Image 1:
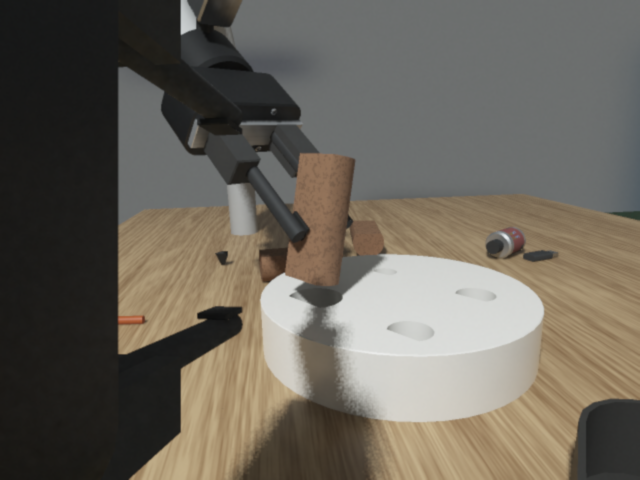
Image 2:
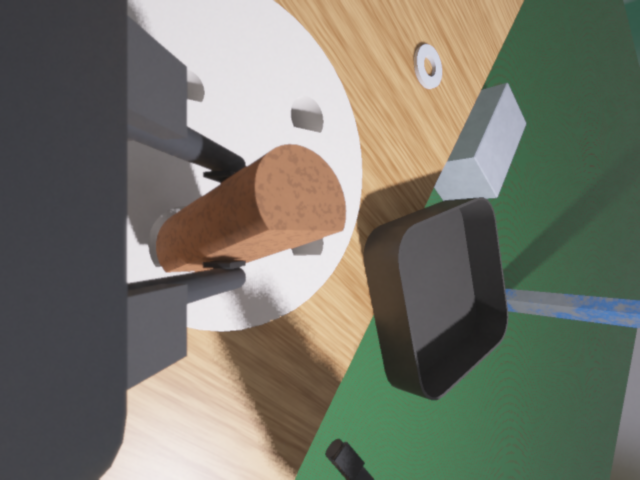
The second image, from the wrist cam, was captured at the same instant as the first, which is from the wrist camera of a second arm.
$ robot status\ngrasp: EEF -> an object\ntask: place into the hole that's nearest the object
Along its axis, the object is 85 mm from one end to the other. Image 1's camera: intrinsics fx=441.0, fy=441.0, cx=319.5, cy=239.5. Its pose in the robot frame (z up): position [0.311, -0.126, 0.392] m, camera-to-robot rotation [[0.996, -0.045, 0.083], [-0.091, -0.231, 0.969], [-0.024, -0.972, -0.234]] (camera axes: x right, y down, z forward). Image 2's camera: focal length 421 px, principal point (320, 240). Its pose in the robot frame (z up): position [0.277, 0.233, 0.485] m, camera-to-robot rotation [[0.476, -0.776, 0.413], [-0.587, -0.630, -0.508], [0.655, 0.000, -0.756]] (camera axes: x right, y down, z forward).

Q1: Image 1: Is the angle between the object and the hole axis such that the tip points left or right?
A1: left
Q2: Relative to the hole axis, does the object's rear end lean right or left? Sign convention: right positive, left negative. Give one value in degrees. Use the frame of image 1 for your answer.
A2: 9
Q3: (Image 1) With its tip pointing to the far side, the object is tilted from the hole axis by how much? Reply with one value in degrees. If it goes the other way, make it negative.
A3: -8
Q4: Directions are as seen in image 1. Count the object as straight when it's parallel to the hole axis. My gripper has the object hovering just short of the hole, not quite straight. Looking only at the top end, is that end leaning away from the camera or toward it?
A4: Away from the camera.
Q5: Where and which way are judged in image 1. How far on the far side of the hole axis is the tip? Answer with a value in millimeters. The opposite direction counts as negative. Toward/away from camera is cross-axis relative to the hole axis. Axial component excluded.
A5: -0.5
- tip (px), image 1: (311, 279)
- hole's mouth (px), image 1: (315, 297)
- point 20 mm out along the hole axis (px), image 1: (314, 270)
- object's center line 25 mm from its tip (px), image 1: (316, 243)
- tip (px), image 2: (196, 248)
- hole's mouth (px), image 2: (187, 244)
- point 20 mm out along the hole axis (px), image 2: (204, 244)
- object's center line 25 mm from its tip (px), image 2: (220, 237)
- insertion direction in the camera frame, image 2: [-0.65, 0.00, 0.76]
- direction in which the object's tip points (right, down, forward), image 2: [-0.64, 0.21, 0.74]
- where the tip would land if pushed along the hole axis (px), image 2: (184, 248)
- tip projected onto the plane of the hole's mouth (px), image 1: (311, 297)
